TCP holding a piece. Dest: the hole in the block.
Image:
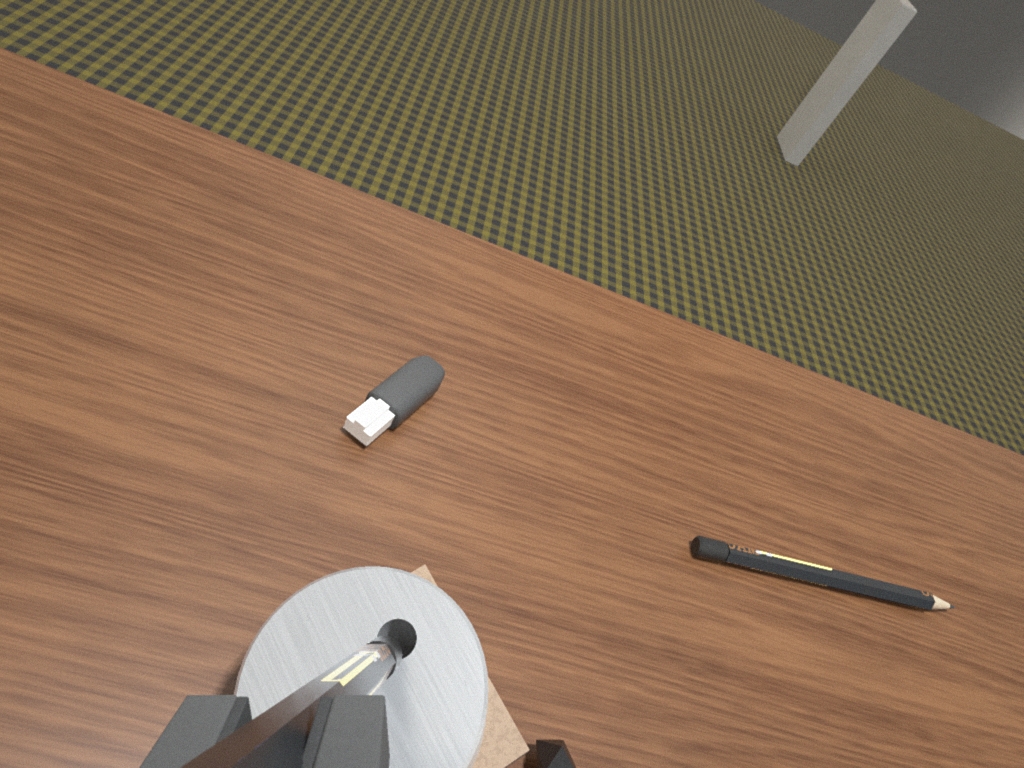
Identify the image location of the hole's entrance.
(396, 639)
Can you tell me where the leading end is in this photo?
(384, 655)
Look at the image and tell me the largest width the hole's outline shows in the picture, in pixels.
42 px
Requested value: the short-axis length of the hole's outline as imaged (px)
39 px
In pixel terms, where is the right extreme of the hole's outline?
(416, 639)
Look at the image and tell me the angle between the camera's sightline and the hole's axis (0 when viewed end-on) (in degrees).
12°
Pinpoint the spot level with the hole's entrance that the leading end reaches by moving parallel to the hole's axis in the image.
(385, 656)
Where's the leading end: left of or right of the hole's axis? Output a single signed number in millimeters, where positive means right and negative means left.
-2.4
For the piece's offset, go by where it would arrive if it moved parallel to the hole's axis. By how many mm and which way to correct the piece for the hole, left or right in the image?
2.4 mm right
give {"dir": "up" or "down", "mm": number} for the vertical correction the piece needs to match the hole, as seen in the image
{"dir": "up", "mm": 4.1}
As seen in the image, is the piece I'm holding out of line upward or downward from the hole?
downward
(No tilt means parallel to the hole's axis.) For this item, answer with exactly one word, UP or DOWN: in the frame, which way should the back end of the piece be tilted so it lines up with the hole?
UP
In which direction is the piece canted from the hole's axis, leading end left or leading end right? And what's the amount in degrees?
0°
